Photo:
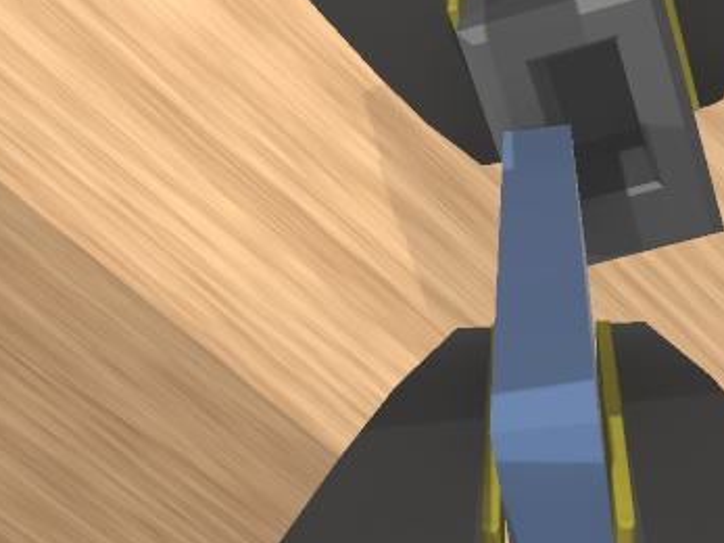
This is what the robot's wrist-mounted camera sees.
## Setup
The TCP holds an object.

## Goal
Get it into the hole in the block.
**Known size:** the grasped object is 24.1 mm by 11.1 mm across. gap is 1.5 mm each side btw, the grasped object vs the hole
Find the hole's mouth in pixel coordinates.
(596, 125)

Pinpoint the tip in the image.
(545, 192)

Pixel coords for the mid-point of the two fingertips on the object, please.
(551, 347)

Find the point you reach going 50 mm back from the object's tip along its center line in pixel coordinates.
(552, 387)

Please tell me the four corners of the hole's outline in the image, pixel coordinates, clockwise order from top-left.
(532, 64), (616, 40), (657, 183), (577, 204)

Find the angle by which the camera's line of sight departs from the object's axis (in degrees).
28.8°

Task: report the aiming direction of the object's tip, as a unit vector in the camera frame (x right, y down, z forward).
[0.00, -0.39, 0.92]

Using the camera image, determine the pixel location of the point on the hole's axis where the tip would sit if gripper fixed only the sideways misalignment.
(597, 130)

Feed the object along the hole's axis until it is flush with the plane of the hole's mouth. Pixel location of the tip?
(545, 186)

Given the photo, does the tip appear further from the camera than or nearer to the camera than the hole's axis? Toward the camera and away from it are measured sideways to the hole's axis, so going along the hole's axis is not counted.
further

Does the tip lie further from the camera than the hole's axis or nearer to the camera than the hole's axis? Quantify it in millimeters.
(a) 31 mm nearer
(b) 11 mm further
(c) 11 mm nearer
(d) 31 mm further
b

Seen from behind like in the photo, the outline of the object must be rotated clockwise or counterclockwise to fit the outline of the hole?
counterclockwise

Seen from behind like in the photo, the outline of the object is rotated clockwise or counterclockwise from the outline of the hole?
clockwise

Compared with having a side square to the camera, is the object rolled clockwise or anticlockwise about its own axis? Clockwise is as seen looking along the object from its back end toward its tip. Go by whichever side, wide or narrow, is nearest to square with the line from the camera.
anticlockwise

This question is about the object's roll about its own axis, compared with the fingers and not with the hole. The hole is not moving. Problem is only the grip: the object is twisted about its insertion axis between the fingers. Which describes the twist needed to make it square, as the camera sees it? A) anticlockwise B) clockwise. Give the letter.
B

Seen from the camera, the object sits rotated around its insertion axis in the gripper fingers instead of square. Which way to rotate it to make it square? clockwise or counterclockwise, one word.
clockwise

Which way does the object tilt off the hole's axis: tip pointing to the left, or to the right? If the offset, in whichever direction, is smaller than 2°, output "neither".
neither

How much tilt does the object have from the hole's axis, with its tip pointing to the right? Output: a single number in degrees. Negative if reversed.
0.0
